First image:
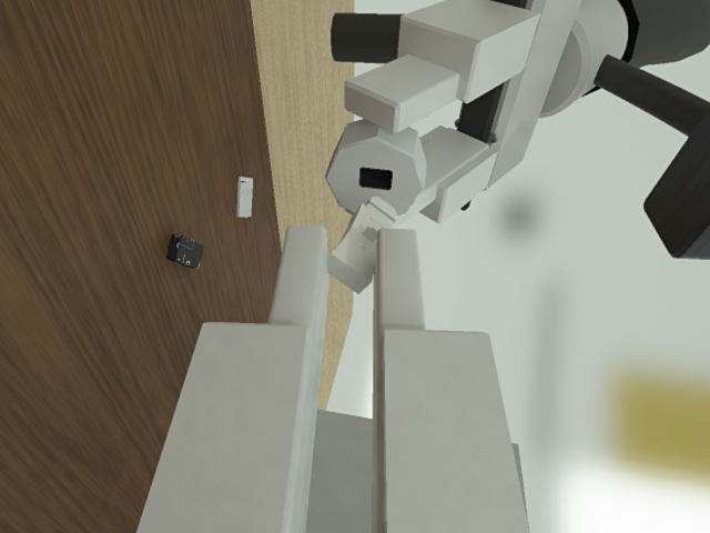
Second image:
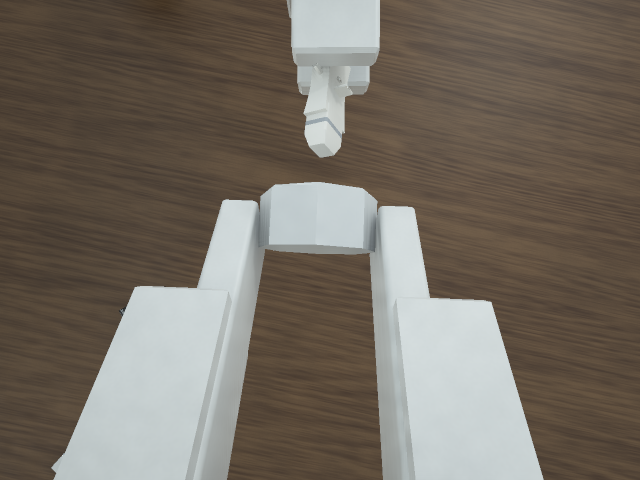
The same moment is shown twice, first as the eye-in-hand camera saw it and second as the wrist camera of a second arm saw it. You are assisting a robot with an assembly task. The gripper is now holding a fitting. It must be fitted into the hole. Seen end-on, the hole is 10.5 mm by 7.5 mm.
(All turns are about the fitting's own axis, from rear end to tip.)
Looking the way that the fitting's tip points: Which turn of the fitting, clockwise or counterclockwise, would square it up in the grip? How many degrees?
30° counterclockwise

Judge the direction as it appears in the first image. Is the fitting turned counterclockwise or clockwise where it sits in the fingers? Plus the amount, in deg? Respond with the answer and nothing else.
30° clockwise
